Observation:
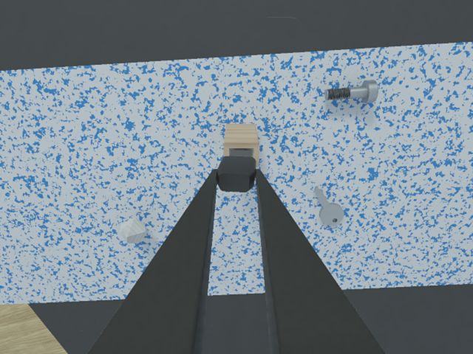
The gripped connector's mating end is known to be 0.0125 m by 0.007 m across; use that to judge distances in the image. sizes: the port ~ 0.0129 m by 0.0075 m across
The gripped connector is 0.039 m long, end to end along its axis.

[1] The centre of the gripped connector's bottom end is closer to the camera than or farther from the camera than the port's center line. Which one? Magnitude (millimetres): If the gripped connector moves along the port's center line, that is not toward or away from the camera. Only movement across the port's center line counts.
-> closer, 1.1 mm

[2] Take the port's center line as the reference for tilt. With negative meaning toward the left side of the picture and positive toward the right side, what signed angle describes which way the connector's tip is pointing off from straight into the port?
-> +7°
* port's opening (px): (241, 155)
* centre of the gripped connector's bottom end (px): (242, 155)
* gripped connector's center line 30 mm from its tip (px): (236, 175)
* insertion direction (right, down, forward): [0.00, -0.40, 0.91]
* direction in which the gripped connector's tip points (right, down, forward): [0.12, -0.41, 0.91]
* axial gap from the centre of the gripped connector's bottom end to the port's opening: 2.8 mm
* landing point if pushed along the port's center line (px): (242, 153)
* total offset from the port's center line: 1.1 mm
